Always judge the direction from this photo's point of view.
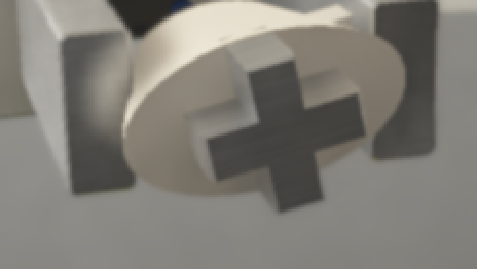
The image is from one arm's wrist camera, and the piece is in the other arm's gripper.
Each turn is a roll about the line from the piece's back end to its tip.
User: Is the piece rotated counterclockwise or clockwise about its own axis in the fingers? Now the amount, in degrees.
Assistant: 11.2 deg counterclockwise
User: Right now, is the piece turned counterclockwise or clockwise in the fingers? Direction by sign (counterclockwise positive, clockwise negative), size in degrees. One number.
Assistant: 11.2
